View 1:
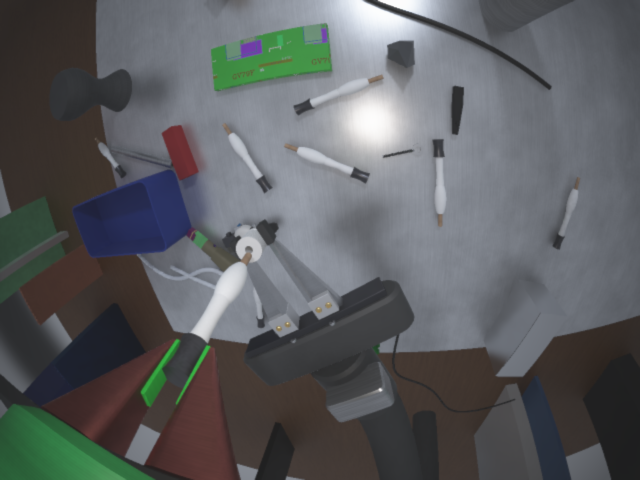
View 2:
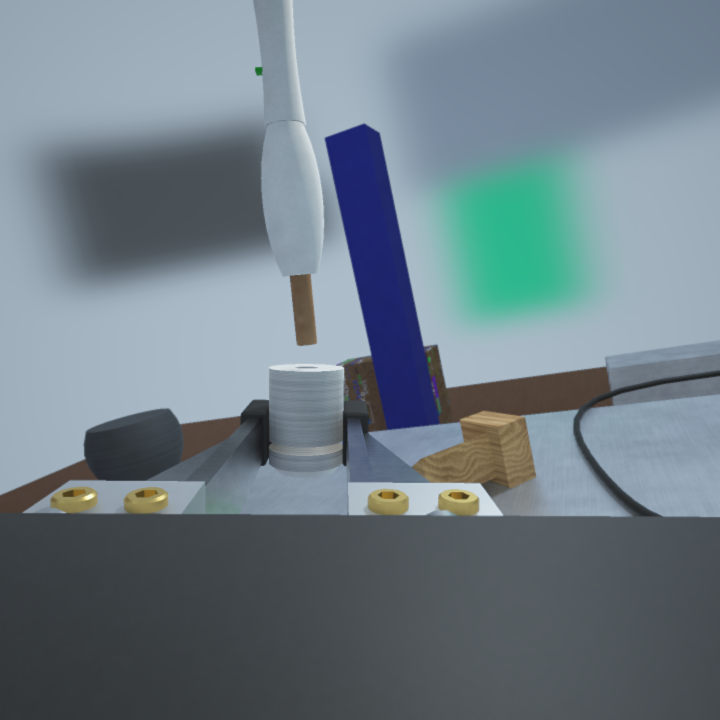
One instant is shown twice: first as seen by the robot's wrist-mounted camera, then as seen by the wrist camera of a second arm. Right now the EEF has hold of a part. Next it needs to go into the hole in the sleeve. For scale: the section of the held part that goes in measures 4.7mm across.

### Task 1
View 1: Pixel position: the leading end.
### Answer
[248, 255]
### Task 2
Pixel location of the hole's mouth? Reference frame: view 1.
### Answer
[248, 250]
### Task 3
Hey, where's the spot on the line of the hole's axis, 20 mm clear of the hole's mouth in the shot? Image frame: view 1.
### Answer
[240, 261]
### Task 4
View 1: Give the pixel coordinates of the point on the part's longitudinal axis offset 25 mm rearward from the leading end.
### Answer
[235, 276]
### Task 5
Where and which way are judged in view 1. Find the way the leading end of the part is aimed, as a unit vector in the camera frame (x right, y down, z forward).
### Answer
[0.06, -0.41, 0.91]
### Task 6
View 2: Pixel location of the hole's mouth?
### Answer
[306, 367]
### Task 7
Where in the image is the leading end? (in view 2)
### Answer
[307, 344]
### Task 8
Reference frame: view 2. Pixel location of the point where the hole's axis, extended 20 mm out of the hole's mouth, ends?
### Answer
[307, 280]
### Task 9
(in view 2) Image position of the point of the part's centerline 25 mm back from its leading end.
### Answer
[295, 232]
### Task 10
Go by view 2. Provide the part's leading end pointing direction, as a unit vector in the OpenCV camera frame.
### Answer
[0.09, 0.99, 0.14]
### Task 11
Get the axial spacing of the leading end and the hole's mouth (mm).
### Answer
5.5
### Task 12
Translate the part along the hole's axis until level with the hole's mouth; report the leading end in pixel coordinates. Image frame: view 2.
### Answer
[306, 368]
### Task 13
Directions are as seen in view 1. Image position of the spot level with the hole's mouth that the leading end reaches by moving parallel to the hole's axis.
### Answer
[250, 252]
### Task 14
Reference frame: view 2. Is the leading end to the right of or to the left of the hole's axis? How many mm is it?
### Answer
0.1 mm right
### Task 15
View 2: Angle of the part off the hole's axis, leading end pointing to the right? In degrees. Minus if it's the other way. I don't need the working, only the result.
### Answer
6
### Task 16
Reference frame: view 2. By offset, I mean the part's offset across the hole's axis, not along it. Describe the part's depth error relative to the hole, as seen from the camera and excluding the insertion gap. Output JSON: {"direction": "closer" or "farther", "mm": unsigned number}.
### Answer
{"direction": "closer", "mm": 2.0}
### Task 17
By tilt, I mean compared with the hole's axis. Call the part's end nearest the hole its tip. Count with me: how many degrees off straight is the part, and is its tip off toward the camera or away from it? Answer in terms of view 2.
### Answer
4 degrees, away from the camera.
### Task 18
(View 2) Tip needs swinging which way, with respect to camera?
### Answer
Toward the camera.
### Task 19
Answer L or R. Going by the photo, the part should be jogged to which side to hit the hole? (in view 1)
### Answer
L
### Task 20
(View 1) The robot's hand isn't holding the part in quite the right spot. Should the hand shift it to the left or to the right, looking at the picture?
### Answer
It should shift it to the left.
